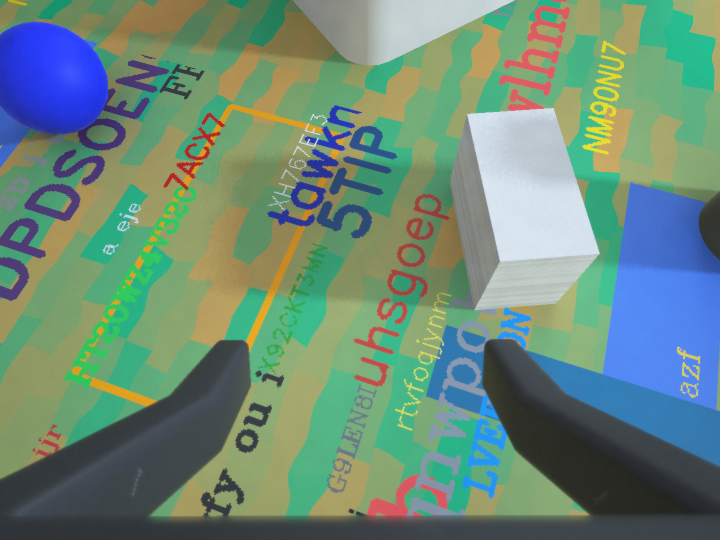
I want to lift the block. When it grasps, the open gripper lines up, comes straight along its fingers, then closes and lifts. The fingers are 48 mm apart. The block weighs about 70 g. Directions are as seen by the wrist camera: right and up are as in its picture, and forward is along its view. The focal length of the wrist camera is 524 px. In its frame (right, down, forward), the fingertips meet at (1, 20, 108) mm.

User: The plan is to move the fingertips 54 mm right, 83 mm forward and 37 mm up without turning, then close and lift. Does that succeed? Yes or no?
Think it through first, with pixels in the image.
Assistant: Open fingertips: (446, 221) and (577, 220)
Their height above the table: 22 mm
Way in: clear.
The fingers overlap it by 30 mm from their tips.
Width at the pads: 32 mm
Once gripped, the pads press on it head-on.
Weight: about 70 g
Center of mass: (512, 211)
The pads can hold that.
Answer: Yes
